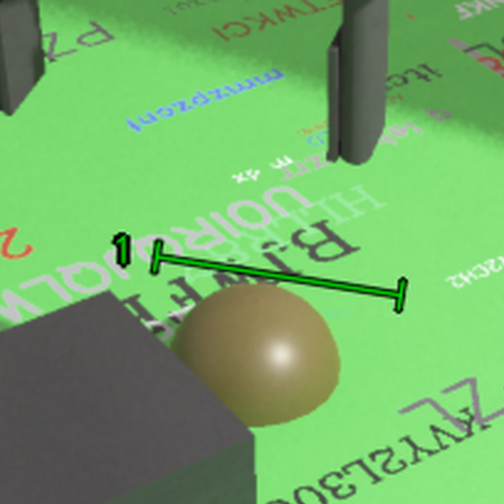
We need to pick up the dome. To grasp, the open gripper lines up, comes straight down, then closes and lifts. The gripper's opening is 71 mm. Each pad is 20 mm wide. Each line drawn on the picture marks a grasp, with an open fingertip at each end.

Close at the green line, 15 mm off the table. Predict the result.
It slips out as the fingers close.
